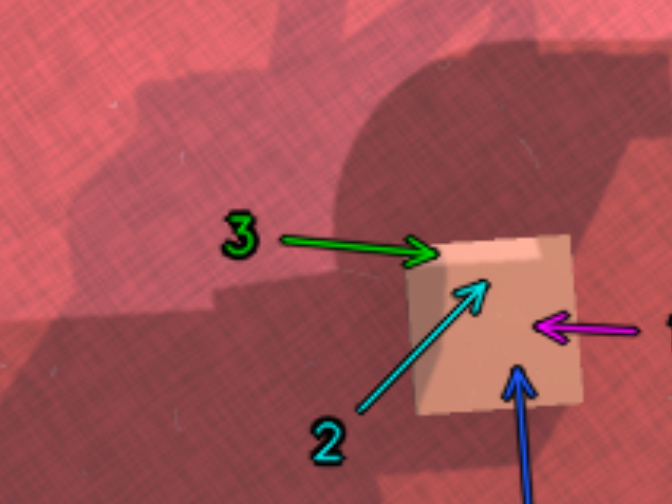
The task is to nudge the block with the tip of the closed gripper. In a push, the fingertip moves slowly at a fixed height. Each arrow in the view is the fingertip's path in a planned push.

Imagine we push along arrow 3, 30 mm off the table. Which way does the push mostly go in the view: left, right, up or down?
right

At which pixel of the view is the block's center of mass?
(489, 328)

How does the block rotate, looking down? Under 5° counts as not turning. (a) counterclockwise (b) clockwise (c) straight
b
